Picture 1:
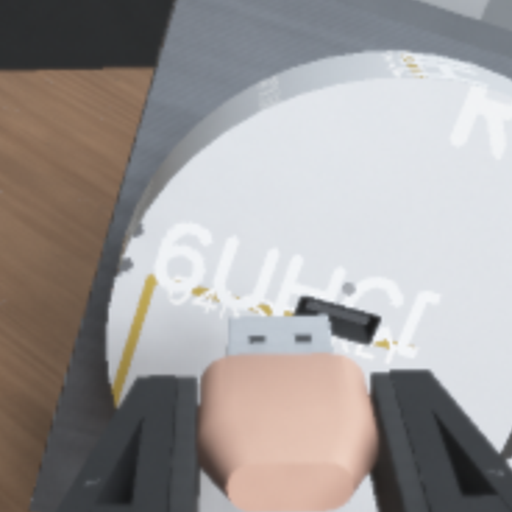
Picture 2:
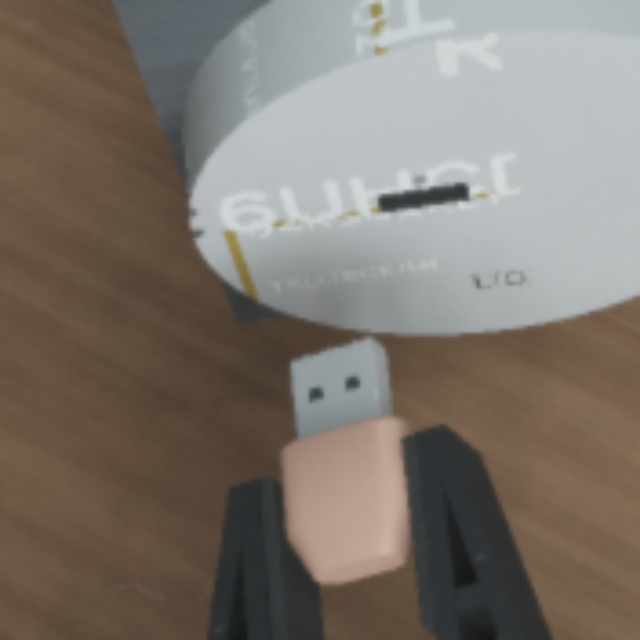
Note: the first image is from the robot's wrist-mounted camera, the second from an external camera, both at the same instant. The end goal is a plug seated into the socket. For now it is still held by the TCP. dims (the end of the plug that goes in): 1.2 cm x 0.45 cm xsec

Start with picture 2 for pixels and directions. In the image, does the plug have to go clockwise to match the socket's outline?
Yes.
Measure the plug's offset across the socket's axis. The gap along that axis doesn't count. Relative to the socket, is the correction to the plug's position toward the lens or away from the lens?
Away from the lens
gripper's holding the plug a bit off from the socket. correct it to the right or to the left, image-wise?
to the right
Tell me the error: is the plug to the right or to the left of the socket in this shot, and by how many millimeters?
To the left, 13.9 millimeters
